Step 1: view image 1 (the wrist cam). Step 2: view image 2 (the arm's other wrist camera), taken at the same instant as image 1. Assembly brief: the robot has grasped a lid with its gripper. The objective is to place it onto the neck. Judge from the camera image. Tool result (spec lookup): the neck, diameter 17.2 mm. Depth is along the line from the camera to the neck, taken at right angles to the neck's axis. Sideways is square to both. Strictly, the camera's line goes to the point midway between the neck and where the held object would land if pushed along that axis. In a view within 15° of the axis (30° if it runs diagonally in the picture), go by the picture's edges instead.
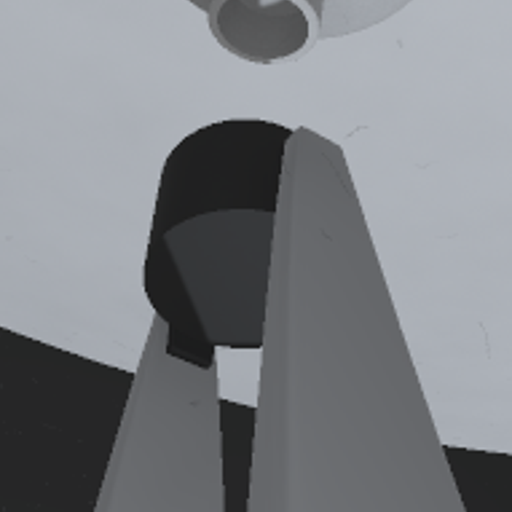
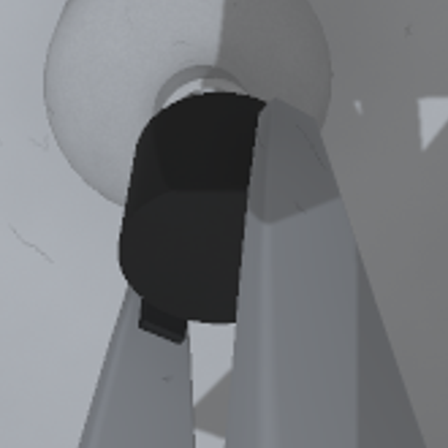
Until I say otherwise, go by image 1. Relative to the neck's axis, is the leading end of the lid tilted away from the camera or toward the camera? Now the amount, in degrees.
away, 19°
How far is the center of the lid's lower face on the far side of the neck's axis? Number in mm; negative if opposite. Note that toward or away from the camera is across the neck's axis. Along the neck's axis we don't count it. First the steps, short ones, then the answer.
Image 1: leading end at [245, 189], neck at [262, 26]
Image 2: leading end at [221, 162], neck at [209, 128]
Let g be the gap along the axis, d the offset away from image 1's camera, and s the offset to the right in image 1
s ≈ 2.7 mm
In image 1 it looks 21.3 mm out along the axis: 0.7 g + 0.72 d - 0.01 s = 21.3
In image 2 it looks 4.6 mm out along the axis: 0.32 g - 0.81 d - 0.5 s = 4.6
Solving: g = 27.0 mm, d = 3.3 mm
Answer: 3.3
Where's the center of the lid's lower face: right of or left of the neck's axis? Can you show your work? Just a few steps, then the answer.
Leading end at [245, 189], neck at [262, 26]
Gap along the axis ≈ 27.2 mm
Pushed straight on, it lands at [276, 44]
Its miss has a component of 17.4 px right
Scale that way ≈ 6.55 px/mm
Offset = 17.4 / 6.55 = 2.7 mm
Answer: right
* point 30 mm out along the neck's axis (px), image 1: [224, 188]
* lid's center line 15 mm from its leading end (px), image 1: [243, 267]
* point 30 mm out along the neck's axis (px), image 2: [241, 195]
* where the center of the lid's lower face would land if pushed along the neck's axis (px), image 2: [196, 108]
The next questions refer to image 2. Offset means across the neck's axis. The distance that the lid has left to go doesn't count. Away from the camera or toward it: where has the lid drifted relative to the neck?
Toward it
